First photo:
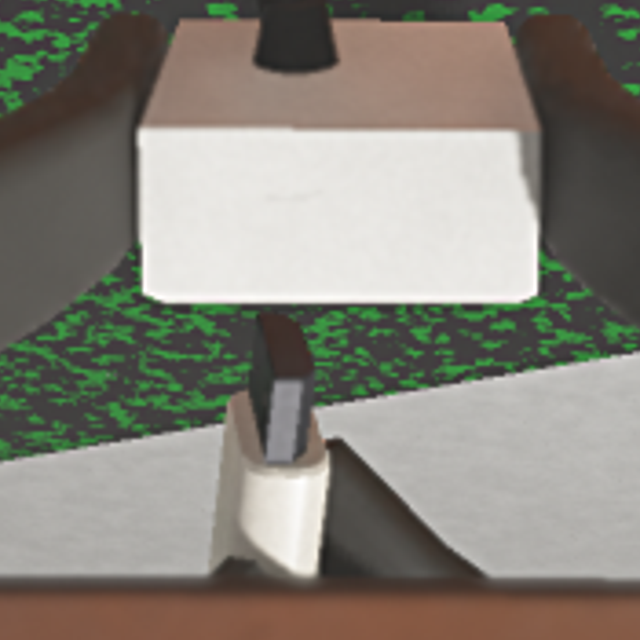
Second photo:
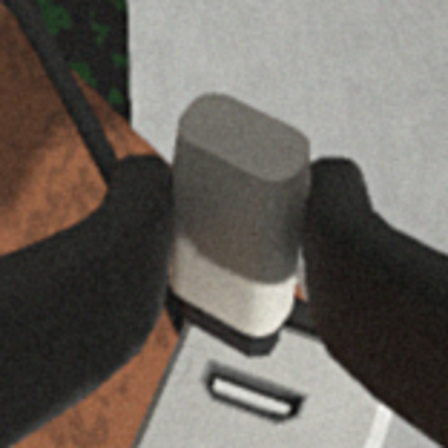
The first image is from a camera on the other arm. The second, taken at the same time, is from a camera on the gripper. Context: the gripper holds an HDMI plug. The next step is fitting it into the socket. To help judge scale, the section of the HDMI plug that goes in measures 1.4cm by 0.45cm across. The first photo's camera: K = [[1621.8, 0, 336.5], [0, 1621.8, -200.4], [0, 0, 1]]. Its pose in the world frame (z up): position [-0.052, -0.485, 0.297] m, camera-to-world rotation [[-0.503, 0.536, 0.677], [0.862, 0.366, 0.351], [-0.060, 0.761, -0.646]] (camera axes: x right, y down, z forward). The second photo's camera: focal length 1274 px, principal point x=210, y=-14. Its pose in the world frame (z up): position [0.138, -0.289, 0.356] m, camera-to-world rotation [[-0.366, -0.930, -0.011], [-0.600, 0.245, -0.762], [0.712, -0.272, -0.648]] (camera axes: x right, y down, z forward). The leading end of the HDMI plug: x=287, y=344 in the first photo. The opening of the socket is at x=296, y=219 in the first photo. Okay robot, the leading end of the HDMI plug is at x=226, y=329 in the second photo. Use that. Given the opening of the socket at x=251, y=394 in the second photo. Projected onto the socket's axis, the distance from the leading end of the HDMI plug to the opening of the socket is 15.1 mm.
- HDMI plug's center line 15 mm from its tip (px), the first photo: x=270, y=481
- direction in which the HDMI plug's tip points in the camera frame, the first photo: [0.12, -0.98, -0.14]
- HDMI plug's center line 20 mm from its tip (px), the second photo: x=234, y=240
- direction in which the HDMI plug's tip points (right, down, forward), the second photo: [-0.04, 0.74, 0.67]
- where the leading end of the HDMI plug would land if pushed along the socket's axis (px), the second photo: x=227, y=377
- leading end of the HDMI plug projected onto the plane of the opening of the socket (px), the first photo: x=286, y=202
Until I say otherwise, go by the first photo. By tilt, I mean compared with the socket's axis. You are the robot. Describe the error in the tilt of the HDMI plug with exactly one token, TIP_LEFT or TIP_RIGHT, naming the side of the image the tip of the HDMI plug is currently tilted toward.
TIP_RIGHT
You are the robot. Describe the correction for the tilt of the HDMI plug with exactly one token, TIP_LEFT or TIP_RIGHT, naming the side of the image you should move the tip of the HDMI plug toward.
TIP_LEFT
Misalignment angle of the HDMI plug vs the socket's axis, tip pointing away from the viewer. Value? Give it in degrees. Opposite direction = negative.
0
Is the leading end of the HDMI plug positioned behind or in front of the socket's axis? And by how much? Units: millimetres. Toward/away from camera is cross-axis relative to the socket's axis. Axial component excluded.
4.2 mm behind
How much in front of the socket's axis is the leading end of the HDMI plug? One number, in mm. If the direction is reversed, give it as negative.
-4.2
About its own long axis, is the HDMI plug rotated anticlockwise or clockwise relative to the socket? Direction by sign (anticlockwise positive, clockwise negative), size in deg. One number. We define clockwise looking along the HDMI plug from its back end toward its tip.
-11
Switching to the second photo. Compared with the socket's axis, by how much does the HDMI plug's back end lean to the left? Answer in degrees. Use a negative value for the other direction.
-3
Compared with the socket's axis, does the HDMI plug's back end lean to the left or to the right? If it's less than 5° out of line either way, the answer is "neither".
neither
